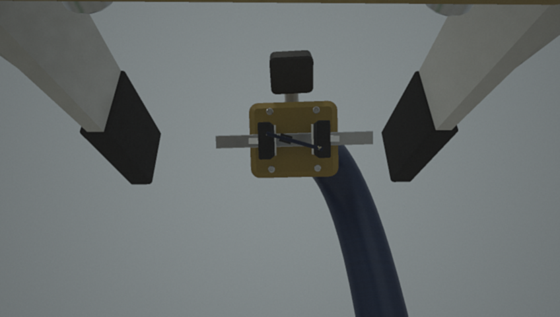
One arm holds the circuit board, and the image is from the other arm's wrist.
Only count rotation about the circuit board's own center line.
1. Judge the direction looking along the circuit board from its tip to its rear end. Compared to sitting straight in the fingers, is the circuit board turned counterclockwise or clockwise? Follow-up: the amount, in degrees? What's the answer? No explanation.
clockwise, 17°

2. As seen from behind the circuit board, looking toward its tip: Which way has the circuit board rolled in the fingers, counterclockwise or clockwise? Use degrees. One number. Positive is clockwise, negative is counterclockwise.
-17

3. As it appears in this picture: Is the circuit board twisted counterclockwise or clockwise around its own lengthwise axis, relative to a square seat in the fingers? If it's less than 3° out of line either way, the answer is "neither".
clockwise
